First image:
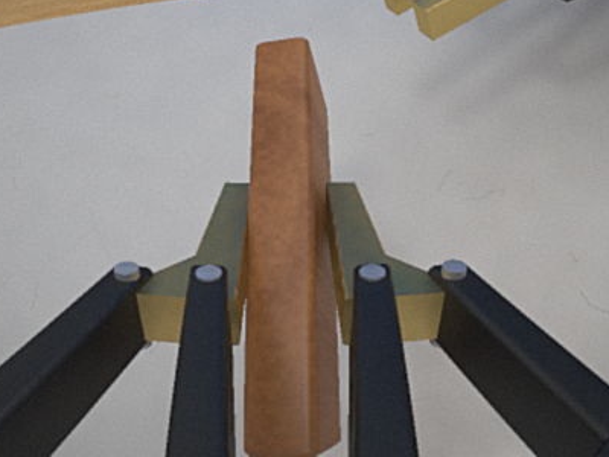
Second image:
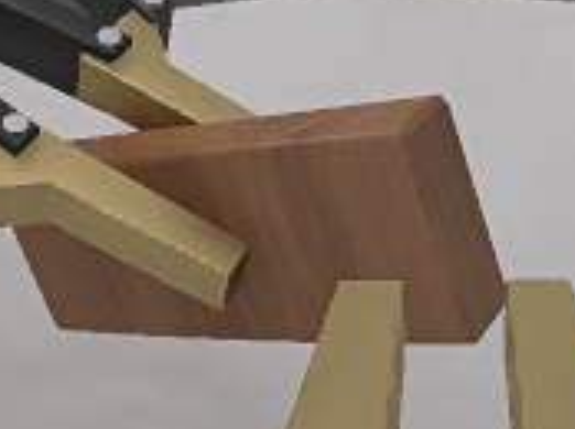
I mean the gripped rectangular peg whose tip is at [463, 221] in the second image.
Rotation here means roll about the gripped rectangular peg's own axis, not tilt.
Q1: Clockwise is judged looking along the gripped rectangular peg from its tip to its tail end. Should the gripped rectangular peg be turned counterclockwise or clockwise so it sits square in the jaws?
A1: counterclockwise
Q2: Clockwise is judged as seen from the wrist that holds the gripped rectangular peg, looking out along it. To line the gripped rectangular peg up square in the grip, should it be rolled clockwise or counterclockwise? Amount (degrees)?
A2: 12° clockwise
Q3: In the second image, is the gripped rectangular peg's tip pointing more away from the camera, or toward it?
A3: toward
